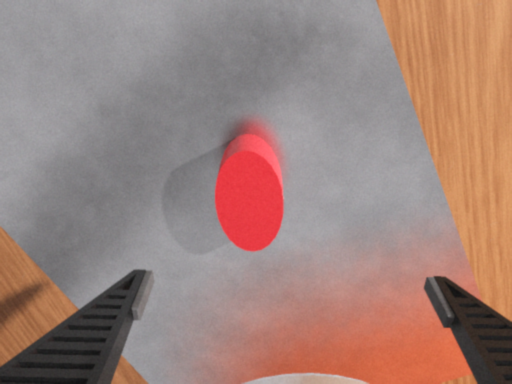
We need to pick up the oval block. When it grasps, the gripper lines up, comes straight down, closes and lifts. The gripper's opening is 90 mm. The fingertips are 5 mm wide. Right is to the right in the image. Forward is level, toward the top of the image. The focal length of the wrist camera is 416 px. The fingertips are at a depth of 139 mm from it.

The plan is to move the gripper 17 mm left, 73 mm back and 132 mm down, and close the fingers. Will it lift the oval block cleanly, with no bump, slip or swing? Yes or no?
No

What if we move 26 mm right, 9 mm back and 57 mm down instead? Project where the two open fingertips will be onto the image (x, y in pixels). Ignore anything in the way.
(241, 212) and (436, 216)
